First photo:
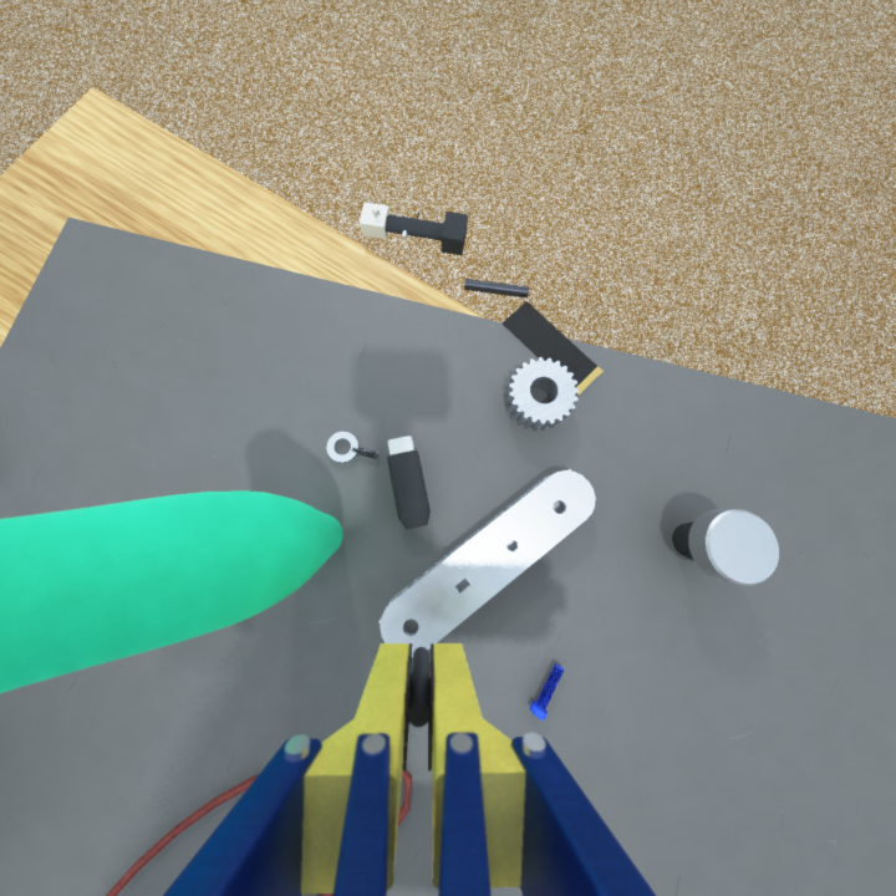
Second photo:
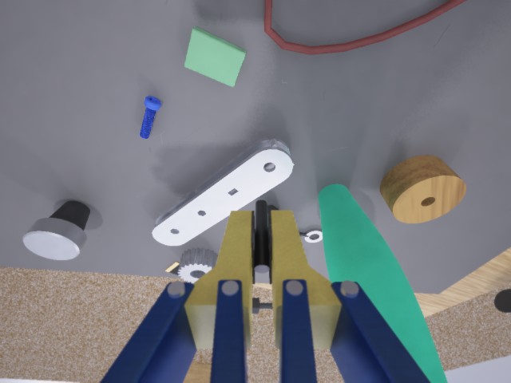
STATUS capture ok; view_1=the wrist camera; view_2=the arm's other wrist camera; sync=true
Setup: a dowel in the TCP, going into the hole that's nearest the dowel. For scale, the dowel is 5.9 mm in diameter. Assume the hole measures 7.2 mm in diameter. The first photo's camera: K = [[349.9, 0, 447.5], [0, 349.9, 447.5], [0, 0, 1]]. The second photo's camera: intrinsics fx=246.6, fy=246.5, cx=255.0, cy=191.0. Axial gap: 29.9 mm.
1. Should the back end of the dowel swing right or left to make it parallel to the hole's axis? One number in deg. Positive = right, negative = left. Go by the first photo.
-3

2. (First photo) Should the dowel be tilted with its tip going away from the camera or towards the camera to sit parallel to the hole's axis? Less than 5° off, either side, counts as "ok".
ok

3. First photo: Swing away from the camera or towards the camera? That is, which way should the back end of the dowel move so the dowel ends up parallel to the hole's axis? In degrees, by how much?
1° towards
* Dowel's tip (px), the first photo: [421, 655]
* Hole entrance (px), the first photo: [410, 627]
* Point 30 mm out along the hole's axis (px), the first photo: [403, 654]
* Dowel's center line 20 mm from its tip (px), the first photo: [420, 683]
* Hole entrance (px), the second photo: [269, 167]
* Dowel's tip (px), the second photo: [261, 204]
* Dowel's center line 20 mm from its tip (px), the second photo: [261, 235]
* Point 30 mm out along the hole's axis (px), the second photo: [274, 203]
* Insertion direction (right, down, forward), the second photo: [-0.04, -0.68, 0.73]
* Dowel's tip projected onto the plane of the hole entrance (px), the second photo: [258, 167]
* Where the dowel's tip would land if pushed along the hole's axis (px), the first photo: [425, 628]

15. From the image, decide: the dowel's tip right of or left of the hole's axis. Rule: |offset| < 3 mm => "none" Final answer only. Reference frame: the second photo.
Left

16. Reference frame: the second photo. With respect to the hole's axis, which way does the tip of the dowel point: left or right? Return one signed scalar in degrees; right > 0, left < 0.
+3
